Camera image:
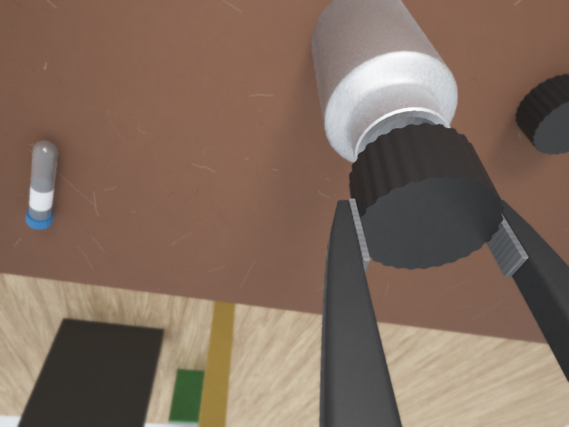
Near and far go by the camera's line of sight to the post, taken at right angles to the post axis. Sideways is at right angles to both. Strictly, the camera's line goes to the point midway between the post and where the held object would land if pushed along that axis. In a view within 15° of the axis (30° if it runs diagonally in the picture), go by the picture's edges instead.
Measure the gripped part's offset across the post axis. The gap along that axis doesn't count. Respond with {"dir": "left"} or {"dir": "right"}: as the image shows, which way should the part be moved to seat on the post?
{"dir": "right"}
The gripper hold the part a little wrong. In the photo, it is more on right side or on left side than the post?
Left side
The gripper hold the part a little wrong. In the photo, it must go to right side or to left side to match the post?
Right side
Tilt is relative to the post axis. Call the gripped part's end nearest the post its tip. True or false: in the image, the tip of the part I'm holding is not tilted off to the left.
True
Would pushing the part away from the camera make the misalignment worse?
No
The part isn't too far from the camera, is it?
No, it isn't.
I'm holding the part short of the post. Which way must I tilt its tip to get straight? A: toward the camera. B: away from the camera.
A
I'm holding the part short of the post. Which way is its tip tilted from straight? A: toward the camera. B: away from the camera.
B
